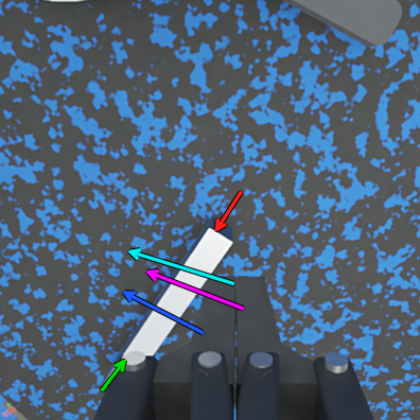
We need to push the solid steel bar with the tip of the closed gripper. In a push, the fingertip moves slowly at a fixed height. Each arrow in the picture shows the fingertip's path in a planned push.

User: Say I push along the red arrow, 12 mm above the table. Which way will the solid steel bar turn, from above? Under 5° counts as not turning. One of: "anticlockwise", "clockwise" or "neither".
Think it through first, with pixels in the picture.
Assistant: The push goes from [240, 192] to [216, 229].
In the picture, it goes mostly down.
The center of mass is at [166, 308].
The push's line passes through the center of mass.
Pushing down, through the center of mass, slides it with almost no turn.
Answer: neither
